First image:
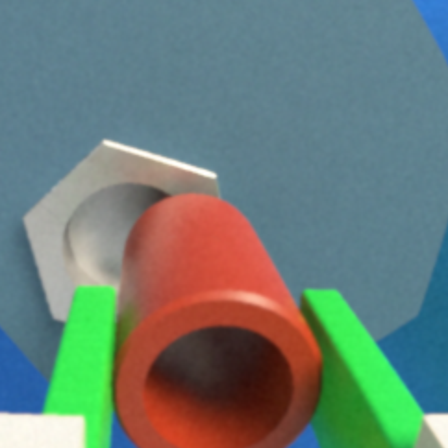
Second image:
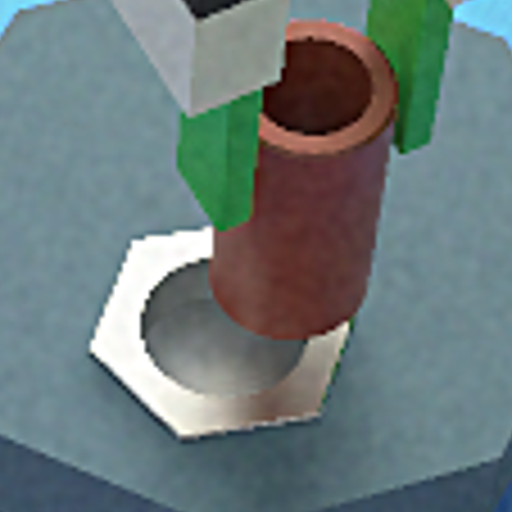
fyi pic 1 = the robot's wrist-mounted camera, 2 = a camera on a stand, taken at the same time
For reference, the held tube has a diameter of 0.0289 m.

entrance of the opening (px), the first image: (130, 250)
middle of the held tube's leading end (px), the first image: (191, 260)
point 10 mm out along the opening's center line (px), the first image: (129, 265)
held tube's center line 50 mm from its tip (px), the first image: (216, 380)
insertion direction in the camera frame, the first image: [0.03, -0.39, 0.92]
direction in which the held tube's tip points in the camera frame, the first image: [0.03, -0.39, 0.92]
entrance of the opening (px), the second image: (224, 326)
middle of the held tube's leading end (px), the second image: (289, 273)
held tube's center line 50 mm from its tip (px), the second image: (310, 99)
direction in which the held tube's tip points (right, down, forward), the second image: [0.01, 0.44, 0.90]
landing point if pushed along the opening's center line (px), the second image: (286, 297)
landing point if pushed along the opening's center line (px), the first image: (189, 249)
